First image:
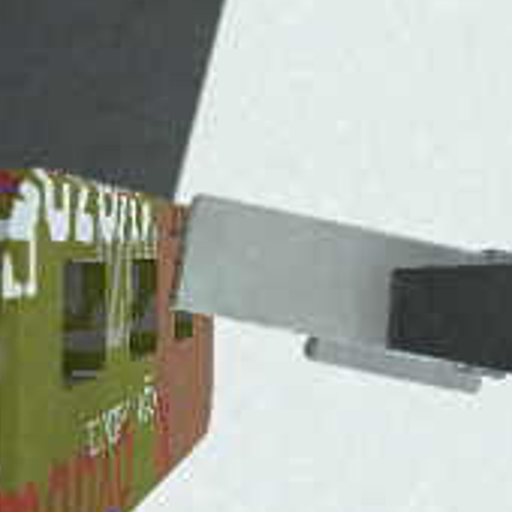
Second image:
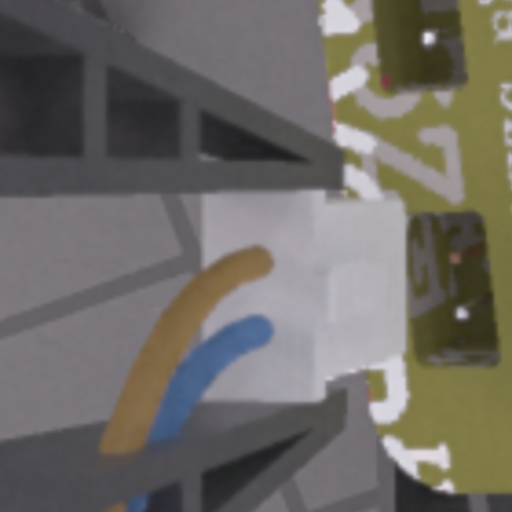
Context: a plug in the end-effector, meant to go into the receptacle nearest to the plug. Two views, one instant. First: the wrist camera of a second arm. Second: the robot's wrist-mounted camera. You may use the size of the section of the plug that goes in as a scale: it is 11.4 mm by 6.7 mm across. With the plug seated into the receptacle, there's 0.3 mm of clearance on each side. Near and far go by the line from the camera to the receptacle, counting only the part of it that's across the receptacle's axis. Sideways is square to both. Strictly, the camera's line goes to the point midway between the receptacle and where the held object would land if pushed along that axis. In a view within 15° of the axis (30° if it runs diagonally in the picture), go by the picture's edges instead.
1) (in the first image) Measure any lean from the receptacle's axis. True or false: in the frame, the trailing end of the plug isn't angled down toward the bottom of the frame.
False
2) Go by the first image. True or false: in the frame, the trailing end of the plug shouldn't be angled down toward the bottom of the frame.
True
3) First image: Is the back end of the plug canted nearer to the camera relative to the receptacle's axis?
No
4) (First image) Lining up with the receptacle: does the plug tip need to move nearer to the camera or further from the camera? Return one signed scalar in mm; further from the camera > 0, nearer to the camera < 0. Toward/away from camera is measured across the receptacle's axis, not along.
-2
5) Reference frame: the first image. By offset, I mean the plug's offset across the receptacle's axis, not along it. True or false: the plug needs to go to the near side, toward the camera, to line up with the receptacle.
True
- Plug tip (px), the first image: [180, 252]
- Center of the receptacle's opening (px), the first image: [85, 320]
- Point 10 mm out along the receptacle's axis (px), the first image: [253, 322]
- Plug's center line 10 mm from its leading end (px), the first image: [341, 286]
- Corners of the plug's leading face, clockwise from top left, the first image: [194, 190], [170, 306], [167, 306], [188, 205]
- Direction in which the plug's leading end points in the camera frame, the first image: [-0.98, -0.21, -0.05]
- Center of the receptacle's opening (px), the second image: [449, 290]
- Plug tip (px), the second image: [362, 277]
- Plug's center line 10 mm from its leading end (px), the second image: [312, 286]
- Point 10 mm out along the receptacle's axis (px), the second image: [383, 323]
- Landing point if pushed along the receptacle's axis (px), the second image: [397, 262]
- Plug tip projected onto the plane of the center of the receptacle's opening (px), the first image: [93, 251]
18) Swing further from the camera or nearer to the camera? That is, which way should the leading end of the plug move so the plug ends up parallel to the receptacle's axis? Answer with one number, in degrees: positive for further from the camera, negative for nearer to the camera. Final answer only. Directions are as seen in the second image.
-14
